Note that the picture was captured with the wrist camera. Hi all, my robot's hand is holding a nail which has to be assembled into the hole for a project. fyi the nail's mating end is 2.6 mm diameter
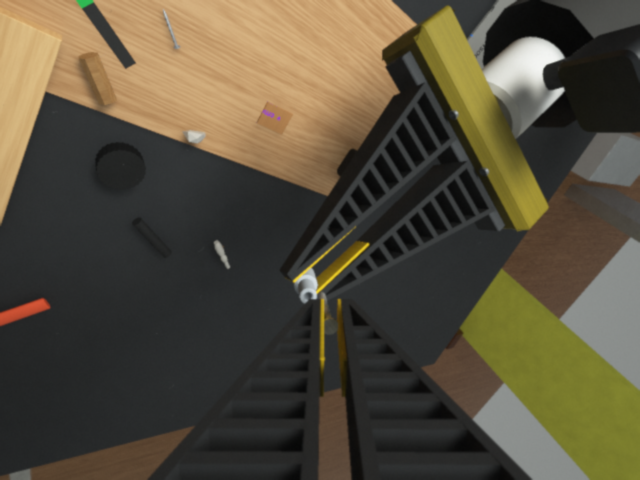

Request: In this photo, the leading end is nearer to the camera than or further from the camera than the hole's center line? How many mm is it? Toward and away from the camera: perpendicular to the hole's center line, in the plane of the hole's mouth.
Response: 4 mm nearer

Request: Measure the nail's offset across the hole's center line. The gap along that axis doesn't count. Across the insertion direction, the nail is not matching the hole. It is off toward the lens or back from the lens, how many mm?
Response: Toward the lens, 4 mm.

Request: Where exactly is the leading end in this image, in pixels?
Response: (321, 291)

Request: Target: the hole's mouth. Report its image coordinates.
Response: (308, 296)

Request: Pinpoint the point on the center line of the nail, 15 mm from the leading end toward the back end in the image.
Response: (325, 308)

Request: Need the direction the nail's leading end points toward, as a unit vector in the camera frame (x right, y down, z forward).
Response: [-0.11, -0.27, 0.96]

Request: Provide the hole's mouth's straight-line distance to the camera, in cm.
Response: 17.3 cm

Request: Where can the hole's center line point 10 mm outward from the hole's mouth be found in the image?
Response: (310, 307)

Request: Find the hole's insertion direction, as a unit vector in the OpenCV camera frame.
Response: [-0.13, -0.30, 0.95]

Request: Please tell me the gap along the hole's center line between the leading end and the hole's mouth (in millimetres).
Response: 7

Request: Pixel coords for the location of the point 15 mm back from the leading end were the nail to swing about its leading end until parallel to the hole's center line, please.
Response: (326, 308)
